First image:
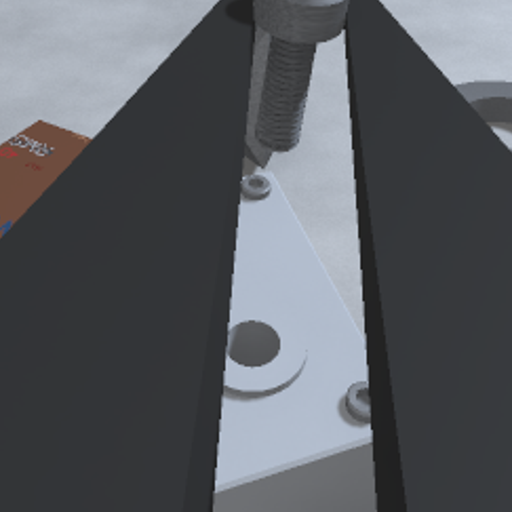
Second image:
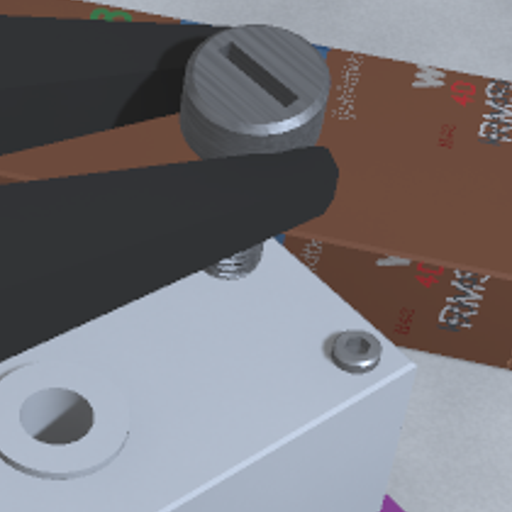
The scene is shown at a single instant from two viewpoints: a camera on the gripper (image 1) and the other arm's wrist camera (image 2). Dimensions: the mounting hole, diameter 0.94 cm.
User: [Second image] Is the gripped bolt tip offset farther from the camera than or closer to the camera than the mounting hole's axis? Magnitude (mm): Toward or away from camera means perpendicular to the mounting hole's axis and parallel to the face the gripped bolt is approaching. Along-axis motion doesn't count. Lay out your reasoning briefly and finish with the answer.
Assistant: The second image: tip at (227, 254), mounting hole at (56, 416)
The first image: tip at (276, 138), mounting hole at (252, 343)
Let g be the gap along the axis, d the offset away from the second image's camera, and s the offset to the right in the second image
s ≈ 17.8 mm
In the second image it looks 20.4 mm out along the axis: 0.63 g + 0.77 d - 0.03 s = 20.4
In the first image it looks 3.0 mm across the axis (right is positive): -0.92 d + 0.4 s = 3.0
Solving: g = 27.8 mm, d = 4.5 mm
=> 4.5 mm farther
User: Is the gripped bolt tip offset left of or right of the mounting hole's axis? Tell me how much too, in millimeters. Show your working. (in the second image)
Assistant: Tip at (227, 254), mounting hole at (56, 416)
Gap along the axis ≈ 27.5 mm
Pushed straight in, it lands at (203, 403)
Its miss has a component of 144.3 px right
Scale that way ≈ 8.08 px/mm
Offset = 144.3 / 8.08 = 17.9 mm
=> 17.9 mm right
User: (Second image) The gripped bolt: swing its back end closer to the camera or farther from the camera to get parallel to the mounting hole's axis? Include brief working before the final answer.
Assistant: Tip at (227, 254)
30 mm back along its center line: (255, 88)
If it were straight, that would be at (257, 64)
The difference has a component of 22.5 px closer to the camera
At about 6.47 px/mm, that's 22.5 / 6.47 = 3.5 mm
Its back end leans asin(3.5 / 30) = 7° that way, so its tip points farther from the camera
=> farther
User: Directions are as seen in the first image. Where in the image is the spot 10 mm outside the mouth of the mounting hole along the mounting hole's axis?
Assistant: (254, 296)
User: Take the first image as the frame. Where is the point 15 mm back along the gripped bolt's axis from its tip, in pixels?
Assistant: (289, 66)
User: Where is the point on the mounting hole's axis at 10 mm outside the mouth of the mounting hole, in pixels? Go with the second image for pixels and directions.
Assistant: (61, 364)
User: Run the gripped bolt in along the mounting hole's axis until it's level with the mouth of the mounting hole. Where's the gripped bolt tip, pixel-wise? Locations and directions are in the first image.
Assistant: (271, 262)
